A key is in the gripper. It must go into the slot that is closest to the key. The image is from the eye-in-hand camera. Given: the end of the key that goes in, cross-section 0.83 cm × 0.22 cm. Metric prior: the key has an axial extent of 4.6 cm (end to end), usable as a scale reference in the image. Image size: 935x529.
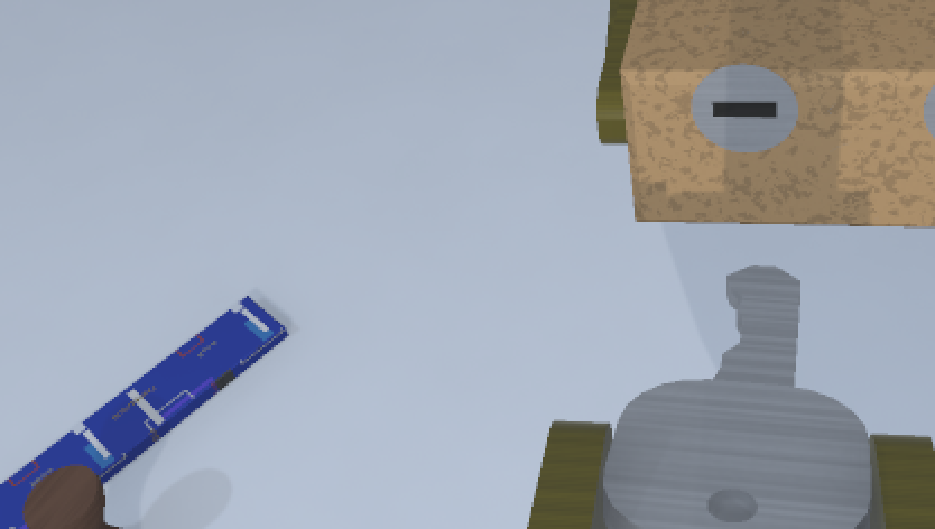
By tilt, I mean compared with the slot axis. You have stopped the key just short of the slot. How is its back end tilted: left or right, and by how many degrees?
Left, 2.2°
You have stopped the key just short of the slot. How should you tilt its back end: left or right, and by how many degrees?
Right, 2.2°
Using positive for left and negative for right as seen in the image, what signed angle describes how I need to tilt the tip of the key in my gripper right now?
2.2°
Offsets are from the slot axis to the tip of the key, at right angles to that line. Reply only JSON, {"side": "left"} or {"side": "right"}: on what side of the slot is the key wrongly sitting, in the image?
{"side": "right"}
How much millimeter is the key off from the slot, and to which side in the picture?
3.9 mm to the right
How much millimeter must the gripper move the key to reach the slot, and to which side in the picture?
3.9 mm to the left
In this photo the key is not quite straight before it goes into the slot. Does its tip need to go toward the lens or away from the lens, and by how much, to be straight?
Toward the lens, 14.0°
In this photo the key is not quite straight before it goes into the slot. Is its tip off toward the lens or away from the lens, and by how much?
Away from the lens, 14.0°
